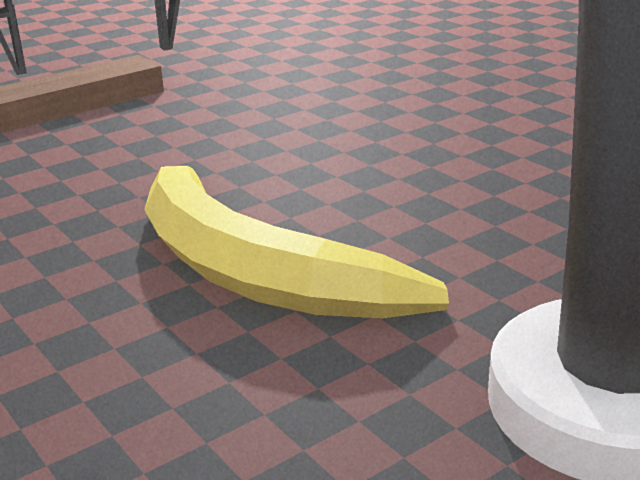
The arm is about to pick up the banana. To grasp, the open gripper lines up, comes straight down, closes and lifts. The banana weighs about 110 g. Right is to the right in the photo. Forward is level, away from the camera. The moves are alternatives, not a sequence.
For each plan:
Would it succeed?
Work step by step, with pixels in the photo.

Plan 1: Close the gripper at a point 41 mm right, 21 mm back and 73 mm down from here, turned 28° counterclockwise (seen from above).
Open fingertips: (146, 244) and (236, 193)
Their height above the table: 18 mm
Way in: clear.
The fingers overlap it by 12 mm from their tips.
They meet a corner or a slope.
That's too steep for friction to hold.
Answer: No

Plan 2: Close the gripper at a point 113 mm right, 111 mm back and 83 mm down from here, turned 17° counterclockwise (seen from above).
Open fingertips: (286, 371) and (400, 305)
Their height above the table: 8 mm
Way in: a finger hits the banana at (403, 277).
Answer: No

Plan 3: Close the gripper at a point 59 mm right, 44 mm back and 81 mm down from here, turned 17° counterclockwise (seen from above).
Open fingertips: (169, 280) and (278, 231)
Their height above the table: 9 mm
Way in: clear.
The fingers overlap it by 20 mm from their tips.
Width at the pads: 34 mm
Once gripped, the pads press on it head-on.
Weight: about 110 g
Center of mass: (241, 239), 12 mm horizontally from the middle of where it's gripped
The pads can hold that.
Answer: Yes

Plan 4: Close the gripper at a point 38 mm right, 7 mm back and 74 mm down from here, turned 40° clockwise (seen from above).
Open fingertips: (131, 201) and (252, 211)
Their height above the table: 17 mm
Way in: clear.
The fingers overlap it by 12 mm from their tips.
They meet a corner or a slope.
That's too steep for friction to hold.
Answer: No

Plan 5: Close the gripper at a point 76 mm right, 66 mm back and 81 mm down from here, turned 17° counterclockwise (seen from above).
Open fingertips: (202, 305) and (313, 252)
Their height above the table: 10 mm
Way in: clear.
The fingers overlap it by 20 mm from their tips.
Width at the pads: 36 mm
Once gripped, the pads press on it about 10° from head-on.
Weight: about 110 g
Center of mass: (241, 239), 29 mm horizontally from the middle of where it's gripped
The pads can hold that.
Answer: Yes

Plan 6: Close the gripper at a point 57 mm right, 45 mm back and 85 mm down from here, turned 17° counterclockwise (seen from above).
Open fingertips: (166, 289) and (275, 239)
Their height above the table: 6 mm
Way in: clear.
The fingers overlap it by 24 mm from their tips.
Width at the pads: 34 mm
Once gripped, the pads press on it head-on.
Weight: about 110 g
Center of mass: (241, 239), 12 mm horizontally from the middle of where it's gripped
The pads can hold that.
Answer: Yes
